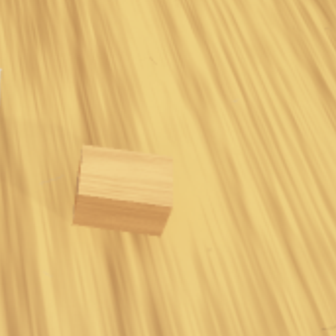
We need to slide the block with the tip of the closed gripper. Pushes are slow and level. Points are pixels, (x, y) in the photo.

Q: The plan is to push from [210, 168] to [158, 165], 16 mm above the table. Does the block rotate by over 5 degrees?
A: Yes.
